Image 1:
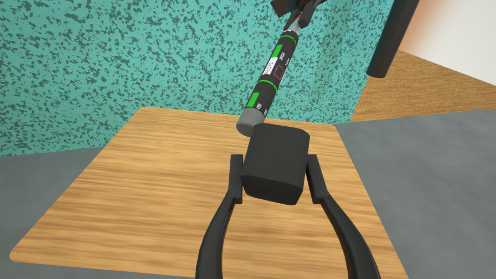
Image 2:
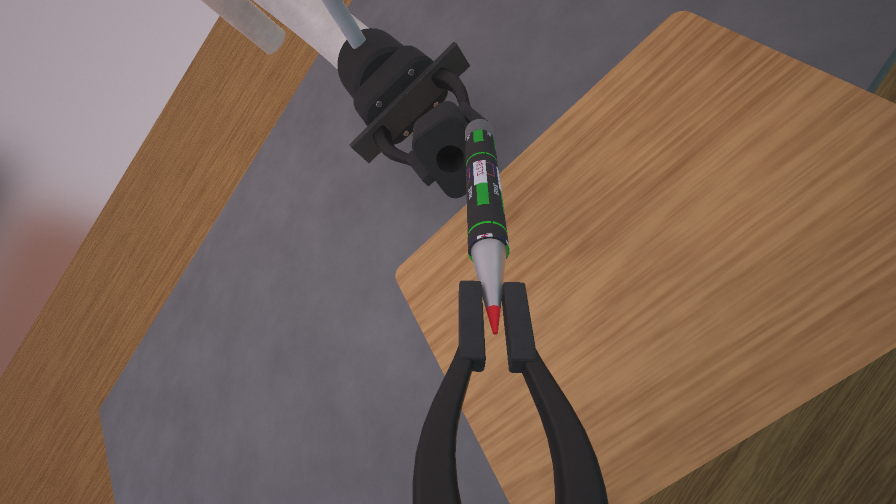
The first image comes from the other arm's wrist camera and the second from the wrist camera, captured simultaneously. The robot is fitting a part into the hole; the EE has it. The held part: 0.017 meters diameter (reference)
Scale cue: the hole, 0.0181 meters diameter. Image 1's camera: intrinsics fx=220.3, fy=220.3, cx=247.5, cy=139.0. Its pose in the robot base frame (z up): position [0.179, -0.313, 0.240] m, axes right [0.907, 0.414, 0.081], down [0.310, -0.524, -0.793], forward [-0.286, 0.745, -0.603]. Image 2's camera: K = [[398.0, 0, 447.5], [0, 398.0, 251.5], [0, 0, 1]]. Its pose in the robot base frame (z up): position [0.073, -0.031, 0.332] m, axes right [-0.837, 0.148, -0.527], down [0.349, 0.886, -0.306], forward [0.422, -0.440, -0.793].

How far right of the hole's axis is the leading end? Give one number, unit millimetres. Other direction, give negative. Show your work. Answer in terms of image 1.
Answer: Leading end at (246, 130), hole at (281, 143)
Gap along the axis ≈ 2.0 mm
Pushed straight in, it lands at (245, 133)
Its miss has a component of 36.8 px left
Scale that way ≈ 1.48 px/mm
Offset = 36.8 / 1.48 = 24.9 mm
=> -24.9
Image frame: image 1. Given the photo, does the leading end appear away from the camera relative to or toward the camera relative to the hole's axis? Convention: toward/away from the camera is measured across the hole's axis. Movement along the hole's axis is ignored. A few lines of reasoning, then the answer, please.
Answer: Image 1: leading end at (246, 130), hole at (281, 143)
Image 2: leading end at (479, 131), hole at (450, 159)
Let g be the gap along the axis, d the offset away from image 1's camera, and s the offset to the right in image 1
s ≈ -24.9 mm
In image 1 it looks 3.8 mm out along the axis: 0.89 g - 0.45 d - 0.04 s = 3.8
In image 2 it looks -13.9 mm out along the axis: 0.38 g + 0.76 d + 0.52 s = -13.9
Solving: g = 2.0 mm, d = -2.3 mm
=> Toward
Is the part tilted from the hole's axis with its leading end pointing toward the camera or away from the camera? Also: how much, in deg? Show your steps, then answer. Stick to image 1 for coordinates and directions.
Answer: Leading end at (246, 130)
50 mm back along its center line: (269, 81)
If it were straight, that would be at (261, 76)
The difference has a component of 2.4 px away from the camera
At about 0.89 px/mm, that's 2.4 / 0.89 = 2.7 mm
Its tail end leans asin(2.7 / 50) = 3° that way, so its leading end points toward the camera
=> Toward, 3°
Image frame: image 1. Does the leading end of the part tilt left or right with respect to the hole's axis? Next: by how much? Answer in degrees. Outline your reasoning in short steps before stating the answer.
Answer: Leading end at (246, 130)
50 mm back along its center line: (269, 81)
If it were straight, that would be at (261, 76)
The difference has a component of 8.7 px right
At about 1.27 px/mm, that's 8.7 / 1.27 = 6.9 mm
Its tail end leans asin(6.9 / 50) = 8° that way, so its leading end points left
=> Left, 8°
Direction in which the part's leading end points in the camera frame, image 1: [-0.36, 0.80, -0.47]
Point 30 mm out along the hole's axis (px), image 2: (453, 179)
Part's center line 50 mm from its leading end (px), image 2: (482, 176)
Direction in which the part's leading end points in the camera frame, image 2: [0.02, -0.68, 0.73]
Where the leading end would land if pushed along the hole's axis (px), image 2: (478, 130)
